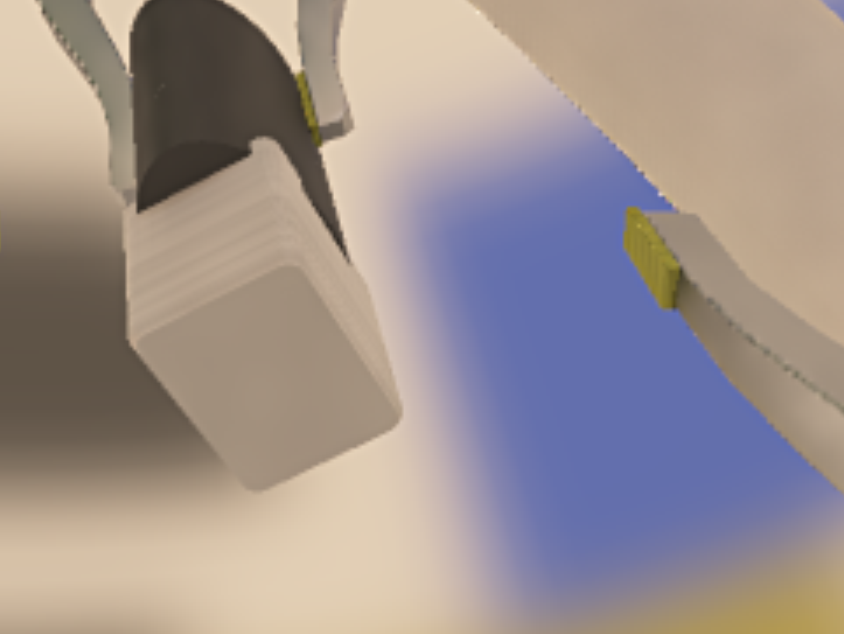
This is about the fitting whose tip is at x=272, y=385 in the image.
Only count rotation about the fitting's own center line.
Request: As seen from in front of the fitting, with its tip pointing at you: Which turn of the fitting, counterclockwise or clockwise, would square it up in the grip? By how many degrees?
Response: clockwise, 10 deg
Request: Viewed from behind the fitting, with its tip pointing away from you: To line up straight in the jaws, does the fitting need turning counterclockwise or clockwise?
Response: counterclockwise
